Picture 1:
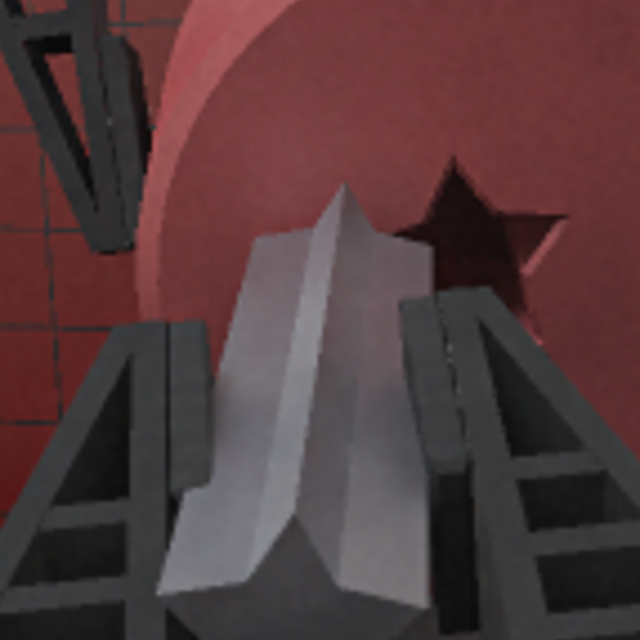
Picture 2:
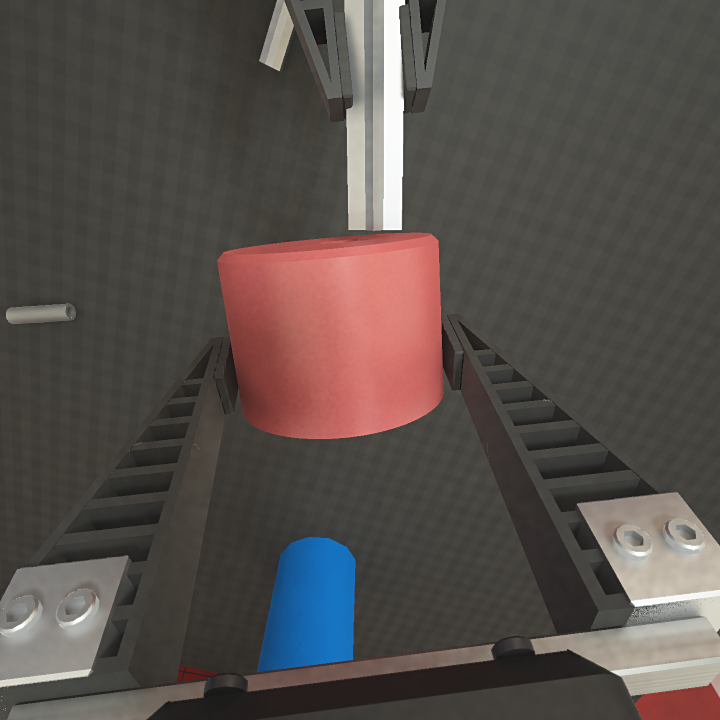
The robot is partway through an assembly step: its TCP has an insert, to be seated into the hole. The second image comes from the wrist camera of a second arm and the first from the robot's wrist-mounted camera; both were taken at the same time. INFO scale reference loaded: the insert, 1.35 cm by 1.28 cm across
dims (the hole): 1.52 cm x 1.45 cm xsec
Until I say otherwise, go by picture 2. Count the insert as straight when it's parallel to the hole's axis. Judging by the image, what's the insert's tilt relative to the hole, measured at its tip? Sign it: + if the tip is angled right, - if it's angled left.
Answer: -4°

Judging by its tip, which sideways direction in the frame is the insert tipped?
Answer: Left

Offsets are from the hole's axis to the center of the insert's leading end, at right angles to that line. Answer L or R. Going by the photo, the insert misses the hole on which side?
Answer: R

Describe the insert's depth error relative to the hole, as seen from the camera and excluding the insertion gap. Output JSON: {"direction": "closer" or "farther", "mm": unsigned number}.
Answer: {"direction": "closer", "mm": 1.4}

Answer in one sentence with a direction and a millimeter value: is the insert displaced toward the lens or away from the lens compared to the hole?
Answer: It is displaced 1.4 mm toward the lens.
